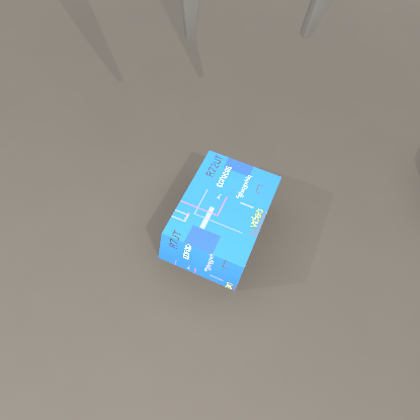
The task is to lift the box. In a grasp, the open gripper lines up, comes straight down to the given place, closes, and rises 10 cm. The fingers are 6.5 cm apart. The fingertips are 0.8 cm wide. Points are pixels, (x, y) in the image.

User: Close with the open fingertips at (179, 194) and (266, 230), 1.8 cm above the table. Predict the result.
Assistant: It's held firmly, and lifts cleanly.
